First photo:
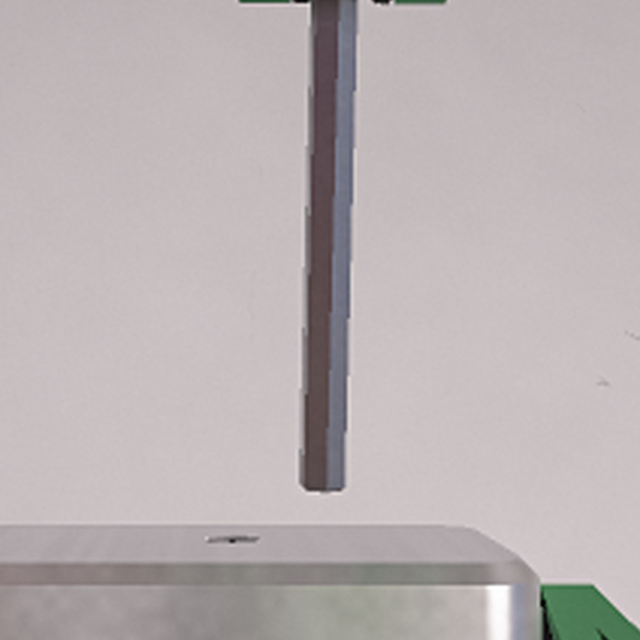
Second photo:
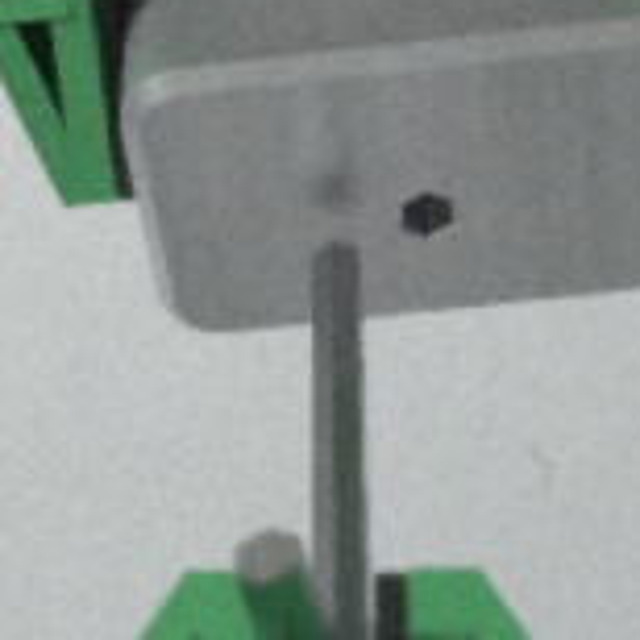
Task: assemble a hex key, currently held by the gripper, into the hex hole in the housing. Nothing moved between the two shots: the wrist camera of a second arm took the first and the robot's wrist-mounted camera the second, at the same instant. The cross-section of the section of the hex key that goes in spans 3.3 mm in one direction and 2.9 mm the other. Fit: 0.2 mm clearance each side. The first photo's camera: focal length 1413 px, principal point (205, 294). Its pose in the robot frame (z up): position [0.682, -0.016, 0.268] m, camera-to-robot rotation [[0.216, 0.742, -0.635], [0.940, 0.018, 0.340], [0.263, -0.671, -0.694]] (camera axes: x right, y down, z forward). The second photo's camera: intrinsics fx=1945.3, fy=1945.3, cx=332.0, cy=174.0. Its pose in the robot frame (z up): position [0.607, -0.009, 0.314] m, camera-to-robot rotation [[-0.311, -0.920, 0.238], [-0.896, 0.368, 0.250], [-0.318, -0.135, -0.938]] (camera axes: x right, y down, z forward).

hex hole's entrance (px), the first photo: (231, 538)
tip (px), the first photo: (321, 488)
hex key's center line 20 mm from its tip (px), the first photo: (329, 196)
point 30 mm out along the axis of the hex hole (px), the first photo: (231, 104)
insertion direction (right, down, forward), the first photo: [0.00, 1.00, -0.05]
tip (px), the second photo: (337, 258)
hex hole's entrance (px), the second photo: (427, 216)
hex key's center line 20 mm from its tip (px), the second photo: (339, 465)
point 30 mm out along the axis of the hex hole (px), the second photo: (470, 571)
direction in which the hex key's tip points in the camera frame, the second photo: [-0.01, -0.55, 0.84]
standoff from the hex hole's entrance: 3 mm
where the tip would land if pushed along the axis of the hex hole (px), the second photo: (334, 224)
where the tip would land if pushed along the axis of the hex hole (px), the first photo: (321, 538)
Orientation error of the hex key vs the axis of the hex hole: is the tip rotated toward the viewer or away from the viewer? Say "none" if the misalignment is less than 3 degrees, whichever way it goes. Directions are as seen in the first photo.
away
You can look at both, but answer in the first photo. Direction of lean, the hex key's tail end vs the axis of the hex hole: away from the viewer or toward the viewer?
toward
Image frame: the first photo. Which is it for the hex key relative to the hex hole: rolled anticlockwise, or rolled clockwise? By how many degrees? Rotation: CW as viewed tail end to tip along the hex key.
anticlockwise, 7 degrees
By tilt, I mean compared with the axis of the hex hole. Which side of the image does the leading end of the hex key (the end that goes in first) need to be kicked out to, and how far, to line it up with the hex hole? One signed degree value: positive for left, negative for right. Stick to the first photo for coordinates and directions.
-2°
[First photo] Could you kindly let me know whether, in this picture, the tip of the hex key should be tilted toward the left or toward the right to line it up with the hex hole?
The tip should be tilted toward the right.
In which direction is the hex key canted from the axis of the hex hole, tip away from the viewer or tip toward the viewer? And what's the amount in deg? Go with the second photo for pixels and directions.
away, 6 degrees
